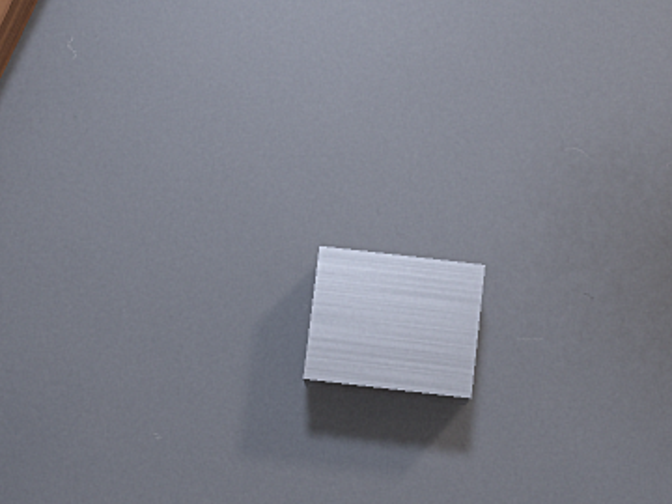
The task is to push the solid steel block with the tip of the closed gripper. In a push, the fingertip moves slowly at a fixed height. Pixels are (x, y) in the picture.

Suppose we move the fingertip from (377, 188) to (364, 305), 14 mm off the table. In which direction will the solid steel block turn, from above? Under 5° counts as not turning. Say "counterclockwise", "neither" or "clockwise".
counterclockwise
